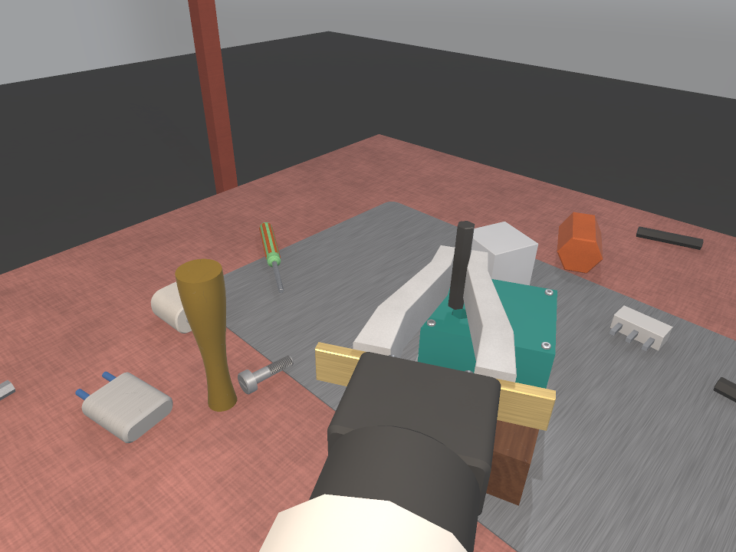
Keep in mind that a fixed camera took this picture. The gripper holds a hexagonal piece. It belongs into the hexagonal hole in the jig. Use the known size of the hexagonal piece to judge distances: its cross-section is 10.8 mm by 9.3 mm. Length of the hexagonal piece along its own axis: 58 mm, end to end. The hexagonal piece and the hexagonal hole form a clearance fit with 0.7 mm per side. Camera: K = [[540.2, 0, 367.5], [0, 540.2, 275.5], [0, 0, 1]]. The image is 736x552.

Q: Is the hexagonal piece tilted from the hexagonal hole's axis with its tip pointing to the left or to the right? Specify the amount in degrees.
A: 0 deg
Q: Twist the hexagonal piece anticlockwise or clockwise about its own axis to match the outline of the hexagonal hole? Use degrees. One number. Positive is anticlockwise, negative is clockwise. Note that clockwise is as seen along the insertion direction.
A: -1
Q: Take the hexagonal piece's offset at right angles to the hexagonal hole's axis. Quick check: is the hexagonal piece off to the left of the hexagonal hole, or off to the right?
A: It's off to the left.
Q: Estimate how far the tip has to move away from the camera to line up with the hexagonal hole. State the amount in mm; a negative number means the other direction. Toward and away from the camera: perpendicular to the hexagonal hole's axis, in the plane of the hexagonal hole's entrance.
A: -0.7
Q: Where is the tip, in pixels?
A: x=455, y=305
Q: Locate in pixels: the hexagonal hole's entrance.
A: x=460, y=313
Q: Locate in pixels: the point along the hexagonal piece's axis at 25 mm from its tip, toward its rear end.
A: x=460, y=272
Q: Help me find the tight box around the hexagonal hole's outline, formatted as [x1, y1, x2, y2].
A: [451, 307, 469, 318]
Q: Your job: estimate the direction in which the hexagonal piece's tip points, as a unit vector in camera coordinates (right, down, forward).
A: [-0.02, 0.84, 0.54]
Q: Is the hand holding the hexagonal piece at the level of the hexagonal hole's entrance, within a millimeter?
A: No
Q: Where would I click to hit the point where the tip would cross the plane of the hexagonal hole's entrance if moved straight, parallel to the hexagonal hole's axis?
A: x=455, y=311
